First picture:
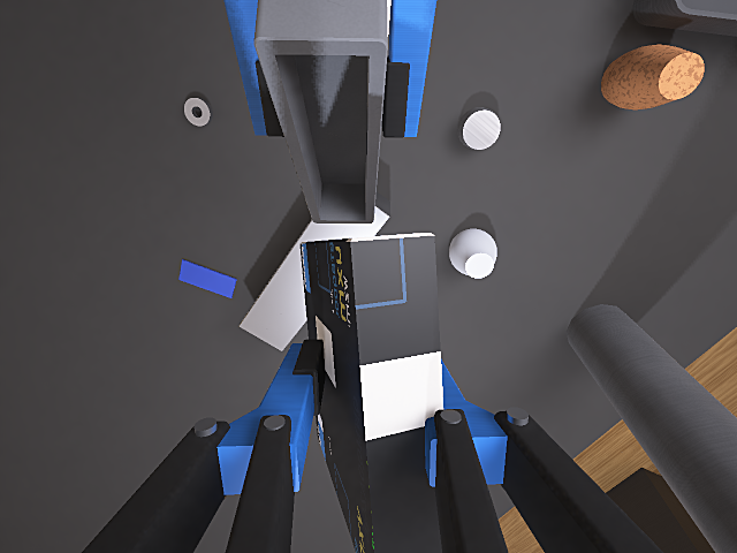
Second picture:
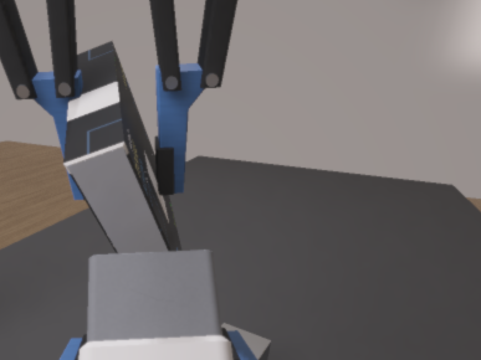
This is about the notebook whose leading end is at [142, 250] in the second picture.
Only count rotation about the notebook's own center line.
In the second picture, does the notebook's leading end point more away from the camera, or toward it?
Toward
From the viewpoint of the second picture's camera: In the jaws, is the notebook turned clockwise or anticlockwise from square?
Anticlockwise
